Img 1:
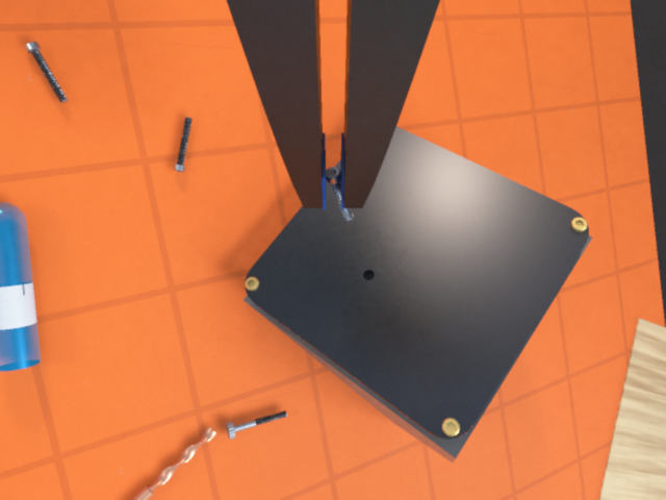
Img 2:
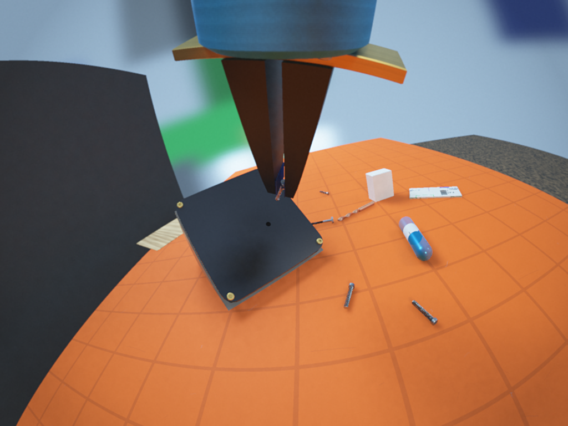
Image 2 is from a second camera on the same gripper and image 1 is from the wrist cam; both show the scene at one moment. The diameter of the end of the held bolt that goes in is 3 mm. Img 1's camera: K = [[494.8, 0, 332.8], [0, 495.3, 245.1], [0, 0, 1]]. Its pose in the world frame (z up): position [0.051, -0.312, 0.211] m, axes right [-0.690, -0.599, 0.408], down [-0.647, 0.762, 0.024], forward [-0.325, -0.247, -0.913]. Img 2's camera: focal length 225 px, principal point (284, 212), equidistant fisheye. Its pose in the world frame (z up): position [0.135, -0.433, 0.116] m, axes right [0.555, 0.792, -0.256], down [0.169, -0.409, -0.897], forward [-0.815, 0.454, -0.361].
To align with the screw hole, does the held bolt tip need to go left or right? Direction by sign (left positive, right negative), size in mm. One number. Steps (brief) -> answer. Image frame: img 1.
Leading end at (348, 216), screw hole at (368, 274)
Gap along the axis ≈ 41.9 mm
Pushed straight in, it lands at (365, 268)
Its miss has a component of 1.2 px left
Scale that way ≈ 2.56 px/mm
Offset = 1.2 / 2.56 = 0.5 mm
So: -0.5
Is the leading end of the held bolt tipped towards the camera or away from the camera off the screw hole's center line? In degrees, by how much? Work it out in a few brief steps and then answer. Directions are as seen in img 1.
If it were straight, the held bolt would be seen about 30° from end-on
It's seen about 37° from end-on
Its rear end leans 37 - 30 = 7° away from the camera, so its leading end points towards the camera
So: Towards, 7°
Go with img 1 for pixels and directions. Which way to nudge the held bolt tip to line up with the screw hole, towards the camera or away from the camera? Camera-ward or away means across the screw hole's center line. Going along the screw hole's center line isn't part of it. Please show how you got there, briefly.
Img 1: leading end at (348, 216), screw hole at (368, 274)
Img 2: leading end at (277, 198), screw hole at (268, 224)
Let g be the gap along the axis, d the offset away from img 1's camera, and s the offset to the right in img 1
s ≈ -0.5 mm
In img 1 it looks 19.4 mm out along the axis: 0.4 g + 0.92 d = 19.4
In img 2 it looks 18.7 mm out along the axis: 0.51 g - 0.85 d - 0.15 s = 18.7
Solving: g = 41.6 mm, d = 3.0 mm
So: Towards
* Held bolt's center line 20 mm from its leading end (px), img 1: (334, 177)
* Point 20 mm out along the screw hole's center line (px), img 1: (362, 253)
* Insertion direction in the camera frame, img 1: [0.18, 0.43, 0.88]
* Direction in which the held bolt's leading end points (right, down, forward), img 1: [0.24, 0.52, 0.82]
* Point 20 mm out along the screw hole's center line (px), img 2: (271, 211)
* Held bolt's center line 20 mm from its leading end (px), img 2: (283, 183)
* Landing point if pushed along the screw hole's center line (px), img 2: (268, 227)
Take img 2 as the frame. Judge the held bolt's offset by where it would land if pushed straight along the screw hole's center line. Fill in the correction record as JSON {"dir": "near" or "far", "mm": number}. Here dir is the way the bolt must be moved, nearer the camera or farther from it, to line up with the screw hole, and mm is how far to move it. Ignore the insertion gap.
{"dir": "far", "mm": 3.0}
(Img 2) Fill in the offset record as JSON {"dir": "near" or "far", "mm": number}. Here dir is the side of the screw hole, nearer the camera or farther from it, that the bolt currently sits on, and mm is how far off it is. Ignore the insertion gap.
{"dir": "near", "mm": 3.0}
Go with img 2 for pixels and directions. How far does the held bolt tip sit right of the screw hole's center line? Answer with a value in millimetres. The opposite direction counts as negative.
1.0
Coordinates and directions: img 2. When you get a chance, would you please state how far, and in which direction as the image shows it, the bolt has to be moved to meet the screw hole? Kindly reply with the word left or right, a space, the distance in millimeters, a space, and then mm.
left 1.0 mm
